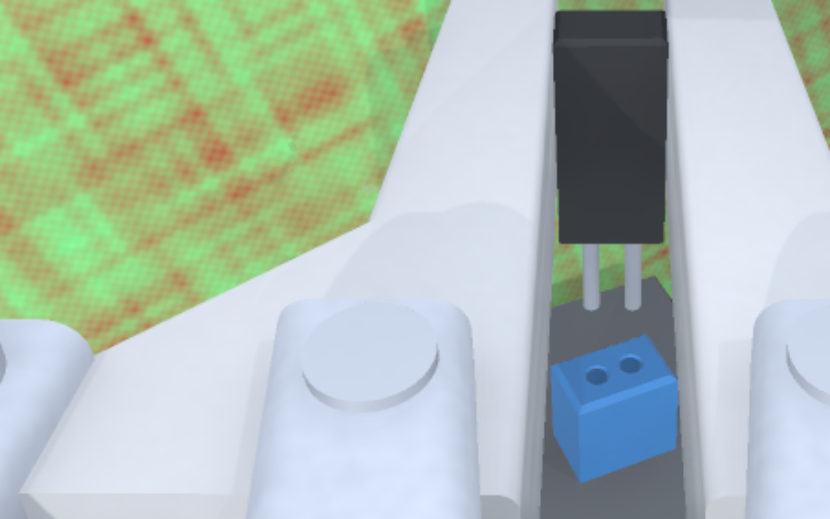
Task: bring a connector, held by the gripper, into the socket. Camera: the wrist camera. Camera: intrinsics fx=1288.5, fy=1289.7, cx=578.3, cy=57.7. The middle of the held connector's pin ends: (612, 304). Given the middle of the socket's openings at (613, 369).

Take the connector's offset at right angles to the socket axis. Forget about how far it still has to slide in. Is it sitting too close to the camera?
Yes
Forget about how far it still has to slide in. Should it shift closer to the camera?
No
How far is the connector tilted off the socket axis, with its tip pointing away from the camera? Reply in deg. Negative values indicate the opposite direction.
0.0
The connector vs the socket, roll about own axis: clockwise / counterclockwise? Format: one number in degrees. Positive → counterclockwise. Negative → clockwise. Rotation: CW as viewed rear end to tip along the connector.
-24.6
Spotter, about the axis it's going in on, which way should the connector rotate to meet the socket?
Counterclockwise
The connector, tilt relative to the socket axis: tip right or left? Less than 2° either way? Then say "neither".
neither
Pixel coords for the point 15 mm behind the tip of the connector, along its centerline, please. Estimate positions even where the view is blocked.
(610, 104)
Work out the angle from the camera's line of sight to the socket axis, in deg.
44.1°
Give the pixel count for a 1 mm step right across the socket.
14.5
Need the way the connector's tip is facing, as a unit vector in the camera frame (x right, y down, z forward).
[0.02, 0.84, 0.53]
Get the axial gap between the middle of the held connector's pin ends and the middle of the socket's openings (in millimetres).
10.3 mm
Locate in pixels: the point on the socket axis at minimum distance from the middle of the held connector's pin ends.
(613, 255)
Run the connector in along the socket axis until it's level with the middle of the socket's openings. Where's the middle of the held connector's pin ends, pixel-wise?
(612, 420)
